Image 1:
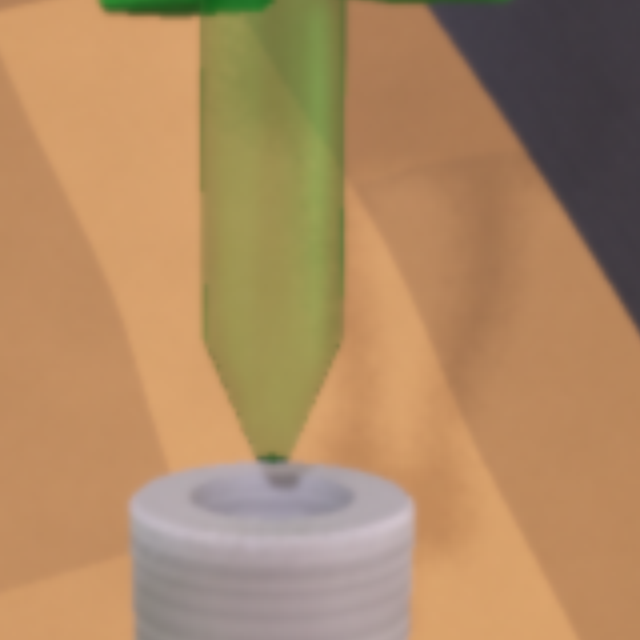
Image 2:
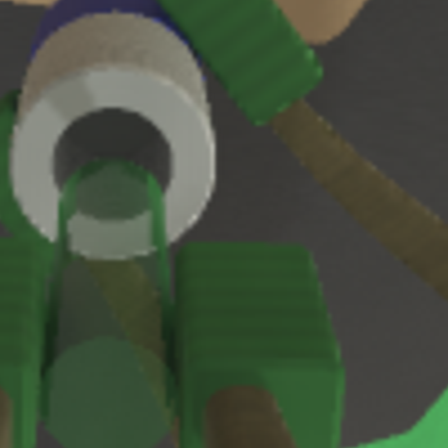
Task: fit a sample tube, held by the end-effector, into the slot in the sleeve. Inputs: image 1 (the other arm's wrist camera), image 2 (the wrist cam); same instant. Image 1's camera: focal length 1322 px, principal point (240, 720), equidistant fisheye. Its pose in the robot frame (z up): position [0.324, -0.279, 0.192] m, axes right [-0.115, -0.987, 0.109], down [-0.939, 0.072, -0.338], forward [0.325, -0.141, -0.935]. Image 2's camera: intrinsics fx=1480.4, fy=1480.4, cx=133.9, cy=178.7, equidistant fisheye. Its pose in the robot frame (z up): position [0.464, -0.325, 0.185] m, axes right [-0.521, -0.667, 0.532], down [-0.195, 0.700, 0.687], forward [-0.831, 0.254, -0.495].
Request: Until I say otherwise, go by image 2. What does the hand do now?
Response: It's lined up and straight, so push it straight in.
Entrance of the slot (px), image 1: (272, 495)
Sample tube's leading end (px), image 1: (272, 458)
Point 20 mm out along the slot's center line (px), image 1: (272, 165)
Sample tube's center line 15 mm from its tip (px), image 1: (272, 211)
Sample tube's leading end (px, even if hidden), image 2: (112, 175)
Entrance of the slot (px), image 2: (112, 165)
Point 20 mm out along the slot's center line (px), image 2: (110, 261)
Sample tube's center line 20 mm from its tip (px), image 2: (110, 274)
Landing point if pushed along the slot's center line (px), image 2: (112, 165)
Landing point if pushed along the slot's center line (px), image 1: (272, 495)
